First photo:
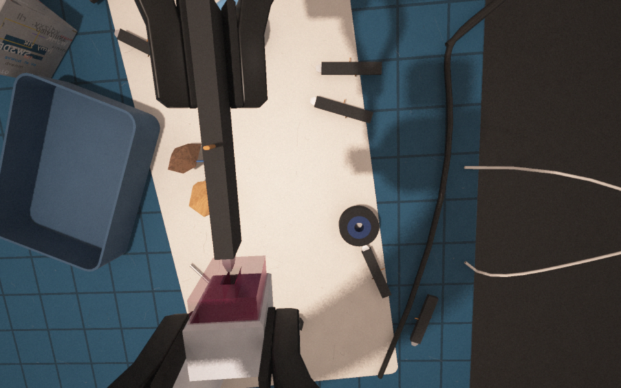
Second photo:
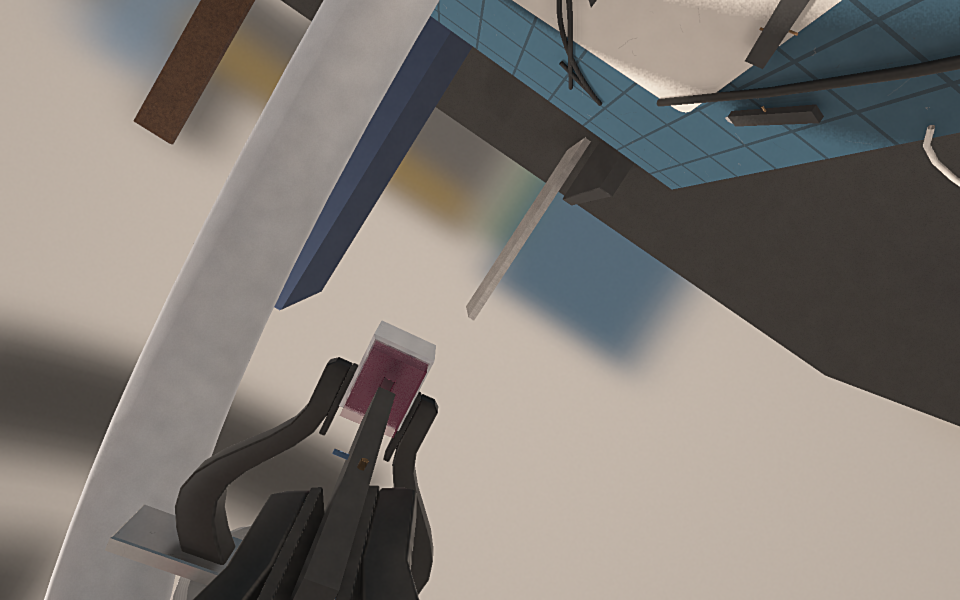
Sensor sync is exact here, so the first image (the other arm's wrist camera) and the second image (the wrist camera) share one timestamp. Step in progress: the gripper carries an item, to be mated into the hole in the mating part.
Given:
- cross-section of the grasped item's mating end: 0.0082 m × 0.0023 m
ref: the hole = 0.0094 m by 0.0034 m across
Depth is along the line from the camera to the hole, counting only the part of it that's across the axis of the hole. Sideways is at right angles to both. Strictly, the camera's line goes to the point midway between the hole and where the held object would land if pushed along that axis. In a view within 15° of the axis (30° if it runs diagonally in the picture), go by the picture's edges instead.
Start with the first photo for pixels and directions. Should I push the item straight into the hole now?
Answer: Yes. It's lined up and straight, so push it straight in.
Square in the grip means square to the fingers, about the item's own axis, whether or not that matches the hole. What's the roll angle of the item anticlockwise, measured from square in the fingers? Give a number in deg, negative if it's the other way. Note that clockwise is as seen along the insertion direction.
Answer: -26.5
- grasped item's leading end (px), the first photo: (230, 268)
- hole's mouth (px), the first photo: (231, 274)
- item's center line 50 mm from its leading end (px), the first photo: (213, 85)
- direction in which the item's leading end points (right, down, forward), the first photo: [0.03, 0.97, 0.23]
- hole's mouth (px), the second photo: (382, 394)
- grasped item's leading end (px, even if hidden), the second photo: (381, 399)
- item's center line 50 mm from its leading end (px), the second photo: (337, 522)
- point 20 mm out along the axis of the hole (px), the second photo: (370, 428)
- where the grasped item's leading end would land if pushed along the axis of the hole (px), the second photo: (382, 395)
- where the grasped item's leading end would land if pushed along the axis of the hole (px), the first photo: (231, 275)
